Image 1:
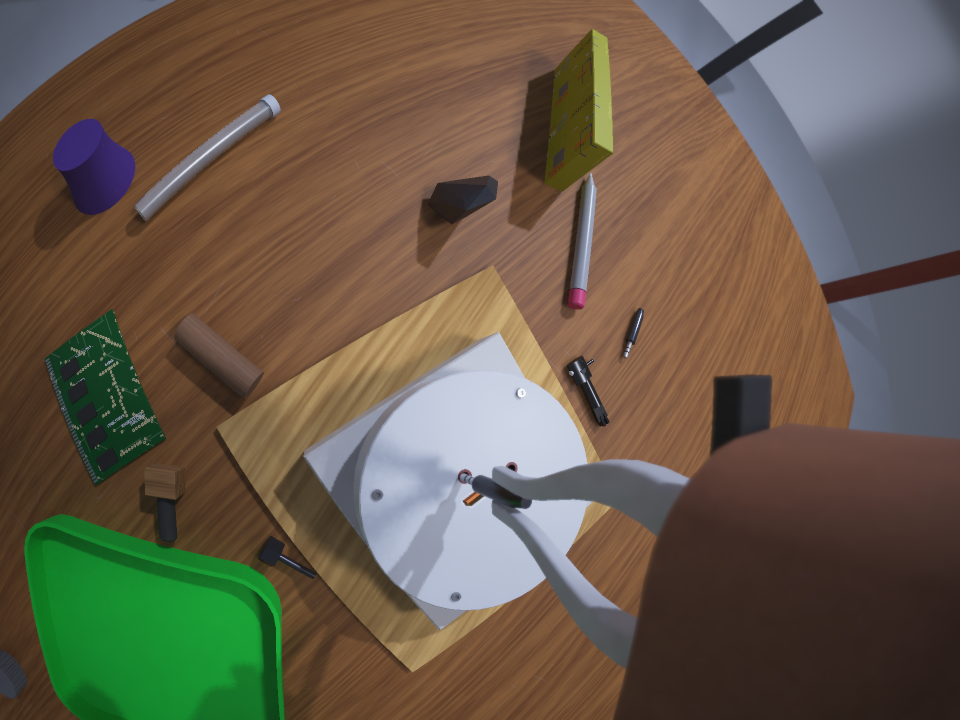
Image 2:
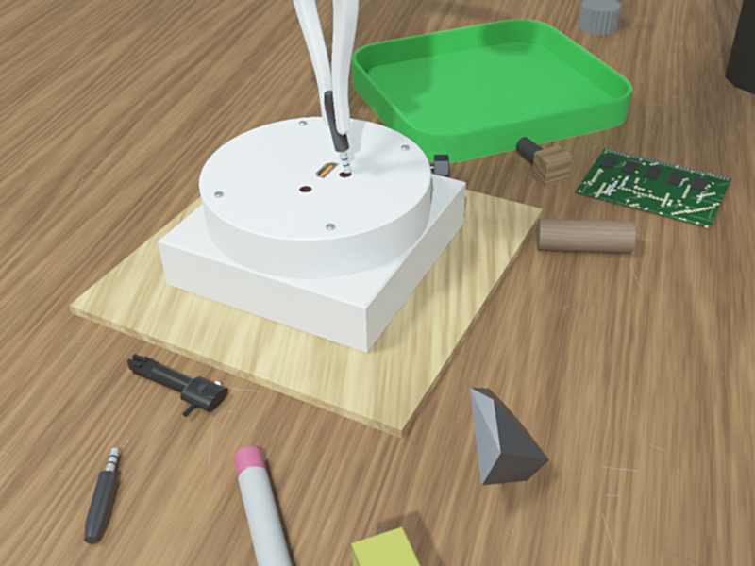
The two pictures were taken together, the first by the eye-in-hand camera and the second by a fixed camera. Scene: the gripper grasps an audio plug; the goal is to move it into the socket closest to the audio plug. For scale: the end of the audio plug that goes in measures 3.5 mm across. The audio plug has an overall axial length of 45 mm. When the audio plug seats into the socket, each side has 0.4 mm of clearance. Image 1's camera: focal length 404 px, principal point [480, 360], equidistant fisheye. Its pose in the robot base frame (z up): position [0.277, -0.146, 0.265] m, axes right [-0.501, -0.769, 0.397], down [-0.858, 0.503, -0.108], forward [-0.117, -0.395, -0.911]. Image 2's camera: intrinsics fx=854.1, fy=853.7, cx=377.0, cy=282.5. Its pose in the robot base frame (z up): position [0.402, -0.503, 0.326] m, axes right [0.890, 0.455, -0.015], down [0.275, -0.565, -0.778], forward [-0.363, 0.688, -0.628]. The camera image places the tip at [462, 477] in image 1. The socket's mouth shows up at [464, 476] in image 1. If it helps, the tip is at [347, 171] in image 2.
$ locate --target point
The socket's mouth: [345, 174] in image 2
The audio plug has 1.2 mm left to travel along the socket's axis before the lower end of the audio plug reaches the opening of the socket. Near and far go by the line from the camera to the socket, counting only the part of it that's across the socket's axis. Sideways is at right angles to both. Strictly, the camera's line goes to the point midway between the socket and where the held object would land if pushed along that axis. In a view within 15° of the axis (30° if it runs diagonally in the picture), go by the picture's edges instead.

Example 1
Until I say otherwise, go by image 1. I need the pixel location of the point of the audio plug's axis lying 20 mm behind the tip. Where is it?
[487, 487]

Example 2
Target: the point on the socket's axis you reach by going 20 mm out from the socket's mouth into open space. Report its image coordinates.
[483, 484]

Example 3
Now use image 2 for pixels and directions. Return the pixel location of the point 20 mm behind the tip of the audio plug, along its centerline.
[339, 137]

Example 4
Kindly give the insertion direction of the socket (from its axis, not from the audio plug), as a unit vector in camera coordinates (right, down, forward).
[0.02, 0.78, 0.63]

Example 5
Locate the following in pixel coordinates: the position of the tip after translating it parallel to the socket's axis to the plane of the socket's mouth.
[347, 173]

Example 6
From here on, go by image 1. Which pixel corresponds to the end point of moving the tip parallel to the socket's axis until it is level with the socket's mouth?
[461, 476]

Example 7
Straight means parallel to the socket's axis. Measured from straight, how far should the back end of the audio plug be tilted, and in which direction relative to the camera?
9°, toward the camera

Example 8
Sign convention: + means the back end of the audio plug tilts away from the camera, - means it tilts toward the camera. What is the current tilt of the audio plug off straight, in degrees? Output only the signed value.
+9

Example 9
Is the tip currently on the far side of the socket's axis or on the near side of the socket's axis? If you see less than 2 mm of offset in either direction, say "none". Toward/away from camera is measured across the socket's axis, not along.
none

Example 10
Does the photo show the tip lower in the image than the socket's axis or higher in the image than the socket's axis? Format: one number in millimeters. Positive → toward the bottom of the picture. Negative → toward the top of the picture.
1
